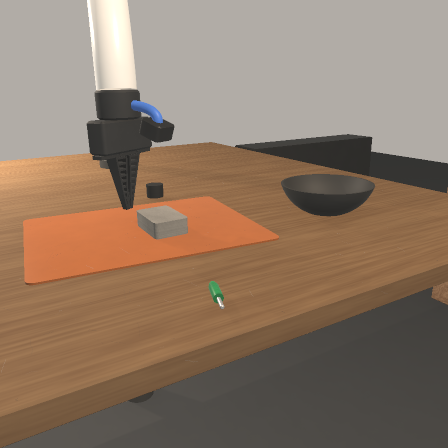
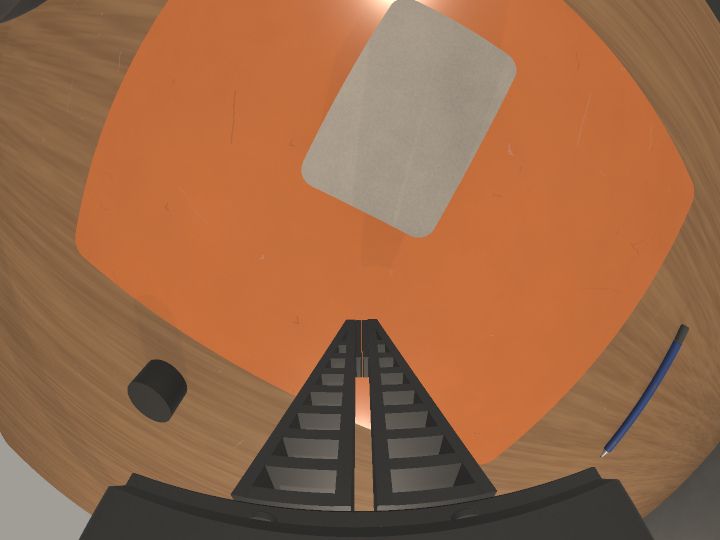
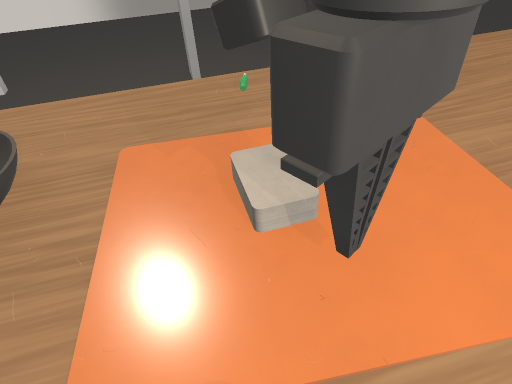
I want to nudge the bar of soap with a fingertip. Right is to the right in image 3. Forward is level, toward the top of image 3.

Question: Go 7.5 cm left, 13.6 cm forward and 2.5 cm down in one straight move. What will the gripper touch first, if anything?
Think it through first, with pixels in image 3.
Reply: Path of the gripper's tip: [348, 249] to [240, 162]
Height above the table: 1.4 cm to -1.0 cm
After 3.7 cm, a finger hits the bar of soap at [316, 195].
Answer: The bar of soap
